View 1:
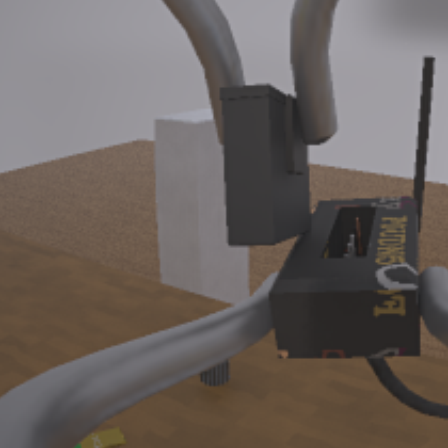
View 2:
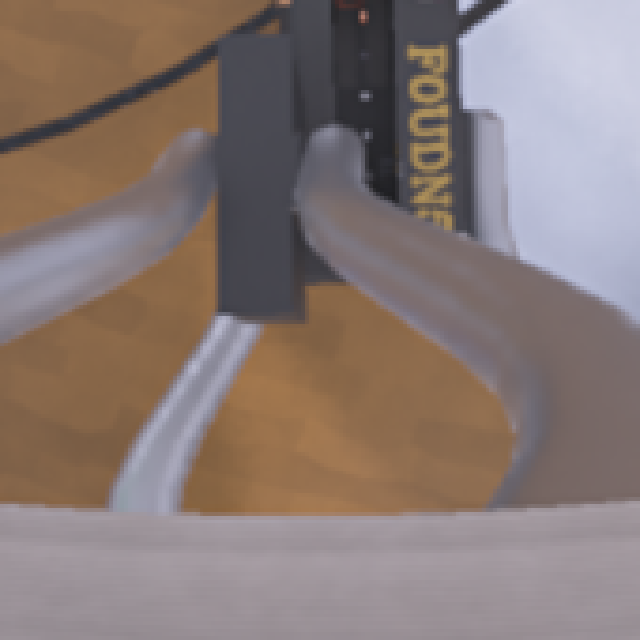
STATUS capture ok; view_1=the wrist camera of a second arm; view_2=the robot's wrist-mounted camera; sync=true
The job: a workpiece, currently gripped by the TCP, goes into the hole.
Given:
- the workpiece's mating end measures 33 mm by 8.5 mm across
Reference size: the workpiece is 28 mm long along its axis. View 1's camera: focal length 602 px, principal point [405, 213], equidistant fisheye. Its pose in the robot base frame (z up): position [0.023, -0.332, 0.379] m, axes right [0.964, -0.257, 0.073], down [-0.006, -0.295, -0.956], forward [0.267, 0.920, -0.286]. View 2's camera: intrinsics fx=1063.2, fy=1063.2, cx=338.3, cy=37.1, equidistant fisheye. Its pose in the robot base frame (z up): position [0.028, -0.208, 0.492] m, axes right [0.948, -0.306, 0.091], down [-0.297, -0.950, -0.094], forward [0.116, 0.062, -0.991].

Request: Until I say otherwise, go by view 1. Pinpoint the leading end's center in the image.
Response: [274, 237]
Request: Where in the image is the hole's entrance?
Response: [351, 228]
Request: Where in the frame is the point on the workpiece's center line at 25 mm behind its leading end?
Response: [269, 112]
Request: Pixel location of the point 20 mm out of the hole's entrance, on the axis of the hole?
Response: [344, 140]
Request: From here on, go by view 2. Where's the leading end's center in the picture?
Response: [275, 210]
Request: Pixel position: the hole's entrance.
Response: [365, 96]
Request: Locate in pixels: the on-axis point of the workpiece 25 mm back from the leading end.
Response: [256, 175]
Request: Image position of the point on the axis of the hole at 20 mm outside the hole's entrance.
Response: [364, 94]
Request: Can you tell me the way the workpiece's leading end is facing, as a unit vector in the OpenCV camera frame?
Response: [0.04, 0.33, 0.94]
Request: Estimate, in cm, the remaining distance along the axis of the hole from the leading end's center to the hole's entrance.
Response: 0.44 cm
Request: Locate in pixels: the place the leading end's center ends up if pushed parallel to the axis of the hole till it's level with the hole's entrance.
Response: [278, 207]
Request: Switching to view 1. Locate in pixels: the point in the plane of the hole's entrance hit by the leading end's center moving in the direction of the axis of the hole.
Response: [277, 258]
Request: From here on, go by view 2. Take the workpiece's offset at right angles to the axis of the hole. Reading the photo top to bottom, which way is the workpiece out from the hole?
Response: Toward the bottom
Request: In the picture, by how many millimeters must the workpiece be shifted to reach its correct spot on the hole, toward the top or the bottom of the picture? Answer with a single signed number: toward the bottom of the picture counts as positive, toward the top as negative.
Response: -16.6 mm
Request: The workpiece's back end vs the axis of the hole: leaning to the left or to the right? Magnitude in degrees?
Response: 0 degrees
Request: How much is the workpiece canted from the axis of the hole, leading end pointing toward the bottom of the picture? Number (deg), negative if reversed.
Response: 16
